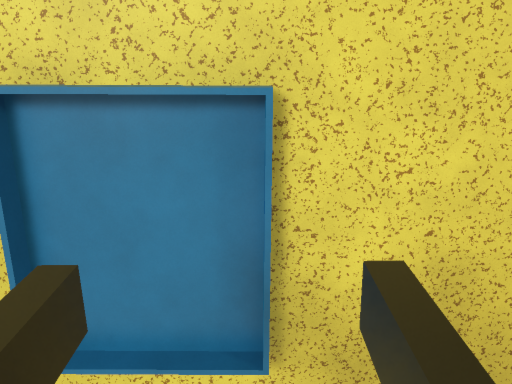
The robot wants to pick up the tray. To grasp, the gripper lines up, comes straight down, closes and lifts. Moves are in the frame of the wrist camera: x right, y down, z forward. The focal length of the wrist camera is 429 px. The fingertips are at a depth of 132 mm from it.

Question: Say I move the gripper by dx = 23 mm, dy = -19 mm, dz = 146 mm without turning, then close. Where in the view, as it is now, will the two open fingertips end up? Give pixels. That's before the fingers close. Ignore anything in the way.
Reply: [210, 213] and [341, 211]

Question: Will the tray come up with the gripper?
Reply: Yes.

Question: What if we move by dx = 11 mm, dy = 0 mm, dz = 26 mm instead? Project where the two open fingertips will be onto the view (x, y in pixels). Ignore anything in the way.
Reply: [140, 280] and [372, 277]

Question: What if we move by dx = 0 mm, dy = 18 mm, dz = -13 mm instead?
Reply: [65, 372] and [371, 369]
